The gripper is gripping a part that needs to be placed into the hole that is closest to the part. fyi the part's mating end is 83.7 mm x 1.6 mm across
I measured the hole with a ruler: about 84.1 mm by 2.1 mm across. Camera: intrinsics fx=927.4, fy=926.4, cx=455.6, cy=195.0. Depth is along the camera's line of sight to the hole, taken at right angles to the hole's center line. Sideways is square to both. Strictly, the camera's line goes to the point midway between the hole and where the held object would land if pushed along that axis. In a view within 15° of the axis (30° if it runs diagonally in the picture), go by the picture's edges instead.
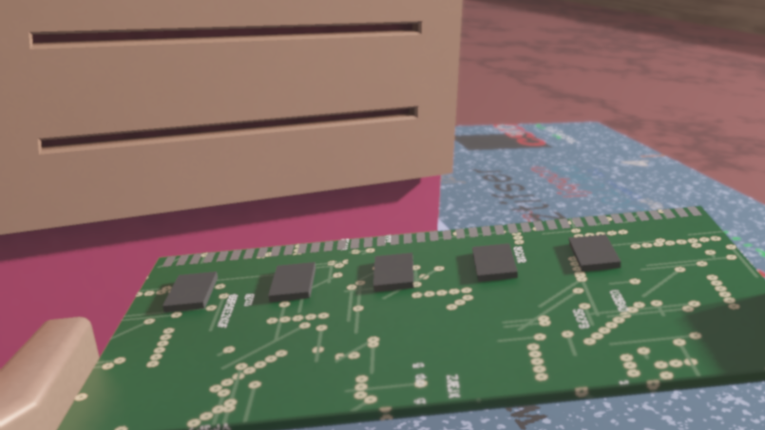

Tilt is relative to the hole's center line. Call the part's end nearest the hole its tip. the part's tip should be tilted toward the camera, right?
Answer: yes
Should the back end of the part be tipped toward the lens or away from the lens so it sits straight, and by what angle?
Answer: Away from the lens, 24.8°
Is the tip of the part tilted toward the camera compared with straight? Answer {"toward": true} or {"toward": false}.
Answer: {"toward": false}
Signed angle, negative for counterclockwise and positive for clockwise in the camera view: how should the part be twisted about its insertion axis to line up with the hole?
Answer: 8.4°
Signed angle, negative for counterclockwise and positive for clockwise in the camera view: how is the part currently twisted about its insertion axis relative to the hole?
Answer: -8.4°
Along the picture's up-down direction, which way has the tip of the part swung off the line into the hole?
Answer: Upward
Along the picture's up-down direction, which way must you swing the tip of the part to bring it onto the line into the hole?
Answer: Downward
